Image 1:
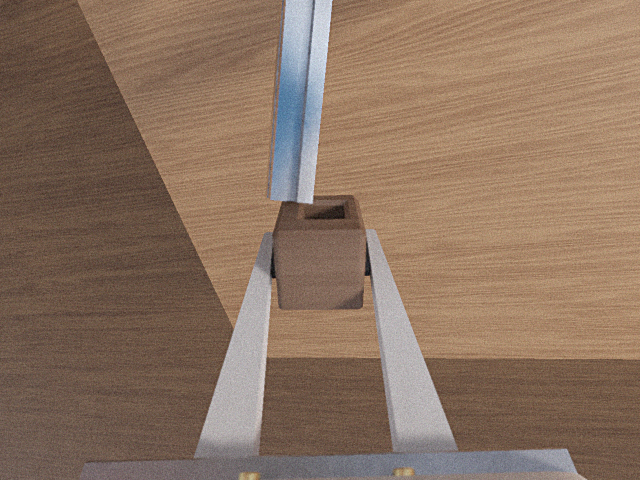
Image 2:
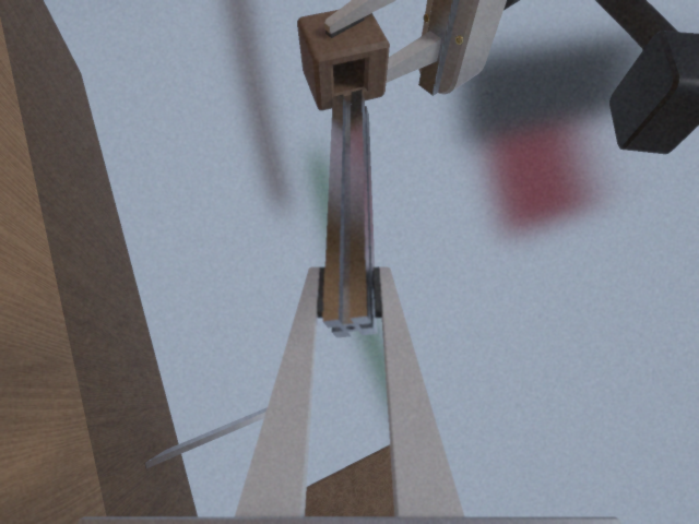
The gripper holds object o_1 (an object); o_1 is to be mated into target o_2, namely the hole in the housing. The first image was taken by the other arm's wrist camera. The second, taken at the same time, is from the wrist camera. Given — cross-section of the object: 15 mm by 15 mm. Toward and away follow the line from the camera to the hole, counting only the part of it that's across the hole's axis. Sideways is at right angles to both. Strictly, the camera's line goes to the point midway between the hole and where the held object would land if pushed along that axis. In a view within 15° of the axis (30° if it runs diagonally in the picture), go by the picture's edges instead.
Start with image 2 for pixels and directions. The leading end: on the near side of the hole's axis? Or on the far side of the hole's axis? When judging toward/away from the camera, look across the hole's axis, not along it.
far side
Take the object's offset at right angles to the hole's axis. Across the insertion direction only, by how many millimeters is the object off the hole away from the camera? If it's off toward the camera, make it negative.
+12 mm
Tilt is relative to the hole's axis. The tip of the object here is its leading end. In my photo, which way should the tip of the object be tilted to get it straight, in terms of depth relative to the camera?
Toward the camera
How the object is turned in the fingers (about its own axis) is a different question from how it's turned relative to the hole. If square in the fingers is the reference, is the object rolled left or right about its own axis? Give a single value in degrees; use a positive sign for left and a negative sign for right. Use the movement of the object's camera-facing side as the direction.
16
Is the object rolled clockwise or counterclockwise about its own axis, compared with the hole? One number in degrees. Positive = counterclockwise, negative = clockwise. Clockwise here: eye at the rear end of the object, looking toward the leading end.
15
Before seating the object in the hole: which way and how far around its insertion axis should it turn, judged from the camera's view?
clockwise 15°
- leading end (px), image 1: [287, 200]
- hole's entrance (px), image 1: [323, 209]
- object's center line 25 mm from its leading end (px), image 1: [293, 130]
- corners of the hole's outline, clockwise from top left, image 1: [303, 201], [343, 201], [346, 217], [301, 217]
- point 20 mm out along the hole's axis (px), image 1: [323, 155]
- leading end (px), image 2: [351, 106]
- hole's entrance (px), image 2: [350, 78]
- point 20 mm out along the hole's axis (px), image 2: [363, 107]
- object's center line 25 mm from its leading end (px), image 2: [351, 138]
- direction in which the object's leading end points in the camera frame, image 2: [0.00, -0.84, 0.54]
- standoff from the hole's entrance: 4 mm
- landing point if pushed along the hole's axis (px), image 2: [349, 101]
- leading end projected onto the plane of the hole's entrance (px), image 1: [288, 209]
